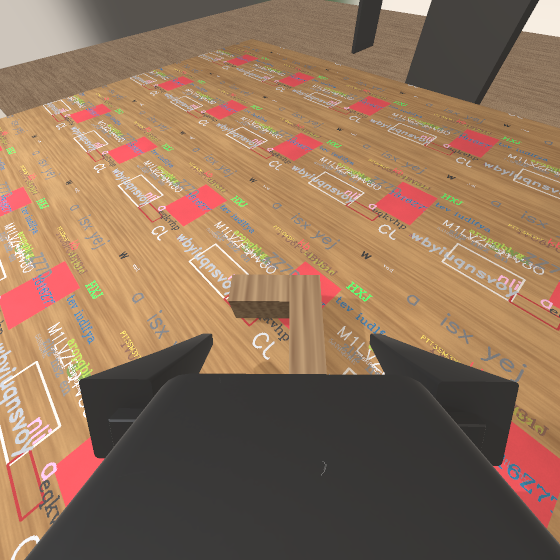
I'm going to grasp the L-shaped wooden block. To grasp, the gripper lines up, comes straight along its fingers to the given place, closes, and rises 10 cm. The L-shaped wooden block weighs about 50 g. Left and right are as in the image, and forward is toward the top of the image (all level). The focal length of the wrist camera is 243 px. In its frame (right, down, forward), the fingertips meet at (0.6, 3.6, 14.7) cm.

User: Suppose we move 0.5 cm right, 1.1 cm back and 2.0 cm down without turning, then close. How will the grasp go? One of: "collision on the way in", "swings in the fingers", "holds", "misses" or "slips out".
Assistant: holds
